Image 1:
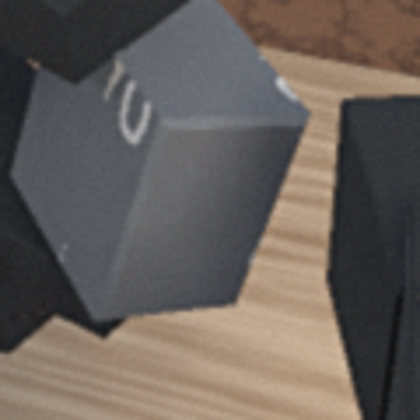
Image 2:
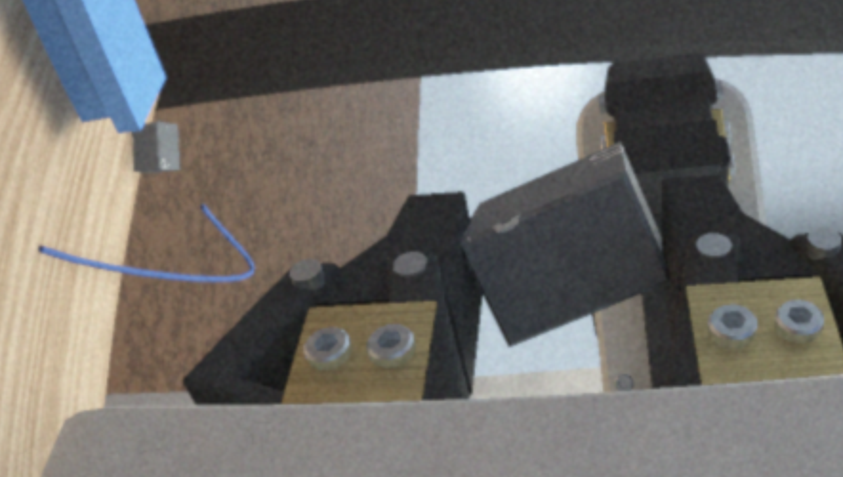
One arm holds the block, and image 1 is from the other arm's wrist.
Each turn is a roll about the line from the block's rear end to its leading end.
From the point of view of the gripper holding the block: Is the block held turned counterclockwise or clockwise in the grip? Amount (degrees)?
Counterclockwise, 20°
